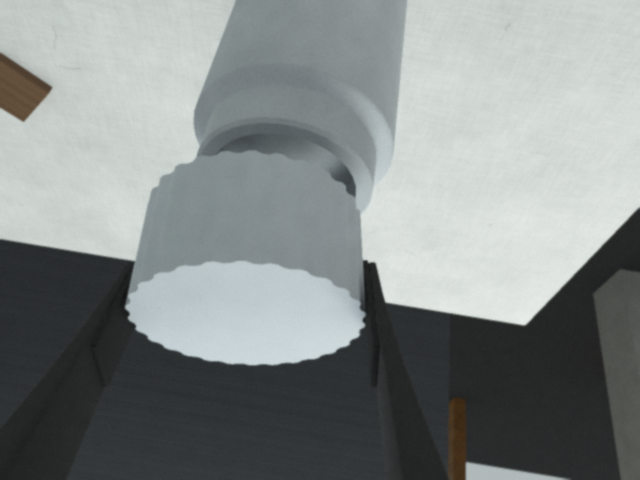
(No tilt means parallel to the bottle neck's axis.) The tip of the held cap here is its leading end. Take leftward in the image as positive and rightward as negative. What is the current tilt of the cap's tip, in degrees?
8°

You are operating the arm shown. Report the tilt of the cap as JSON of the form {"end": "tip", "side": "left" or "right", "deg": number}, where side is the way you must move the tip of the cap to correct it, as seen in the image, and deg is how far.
{"end": "tip", "side": "right", "deg": 8}

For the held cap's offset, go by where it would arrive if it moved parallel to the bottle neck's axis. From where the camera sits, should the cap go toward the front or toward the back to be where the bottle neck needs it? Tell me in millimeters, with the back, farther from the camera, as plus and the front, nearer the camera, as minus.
+1 mm

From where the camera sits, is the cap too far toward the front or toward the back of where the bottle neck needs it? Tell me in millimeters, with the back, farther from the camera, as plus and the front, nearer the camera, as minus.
-1 mm

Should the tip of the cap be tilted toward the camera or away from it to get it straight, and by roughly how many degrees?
Toward the camera, 2°

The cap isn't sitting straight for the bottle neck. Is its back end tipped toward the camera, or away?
Toward

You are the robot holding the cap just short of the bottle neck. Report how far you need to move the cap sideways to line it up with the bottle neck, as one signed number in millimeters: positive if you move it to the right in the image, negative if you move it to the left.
+5 mm

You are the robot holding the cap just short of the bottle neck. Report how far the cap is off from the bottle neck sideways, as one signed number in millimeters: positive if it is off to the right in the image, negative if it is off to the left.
-5 mm
